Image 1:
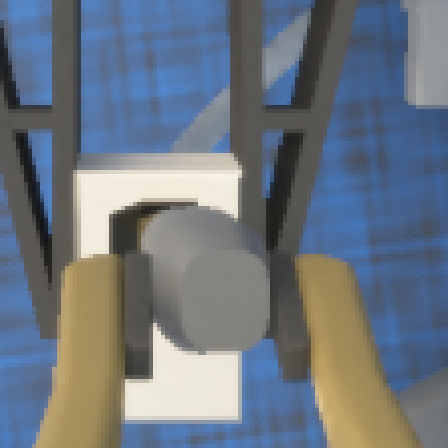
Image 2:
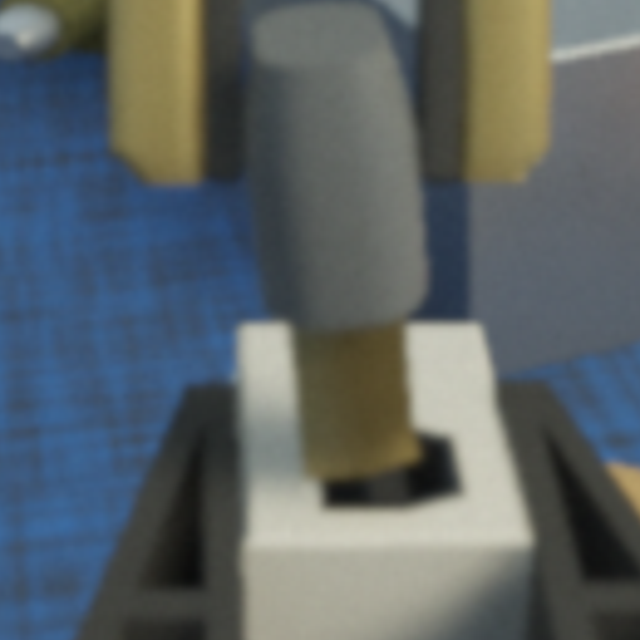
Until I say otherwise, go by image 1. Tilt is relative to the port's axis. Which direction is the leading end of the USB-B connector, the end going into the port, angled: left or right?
left
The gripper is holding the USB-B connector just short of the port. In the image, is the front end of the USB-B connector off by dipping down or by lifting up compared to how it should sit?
down
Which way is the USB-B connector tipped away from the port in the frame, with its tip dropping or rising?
dropping
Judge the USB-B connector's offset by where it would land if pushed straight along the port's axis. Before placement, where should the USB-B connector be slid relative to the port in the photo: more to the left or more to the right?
It should be slid more to the left.
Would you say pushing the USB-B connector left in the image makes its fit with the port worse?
No
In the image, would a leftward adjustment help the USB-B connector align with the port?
Yes
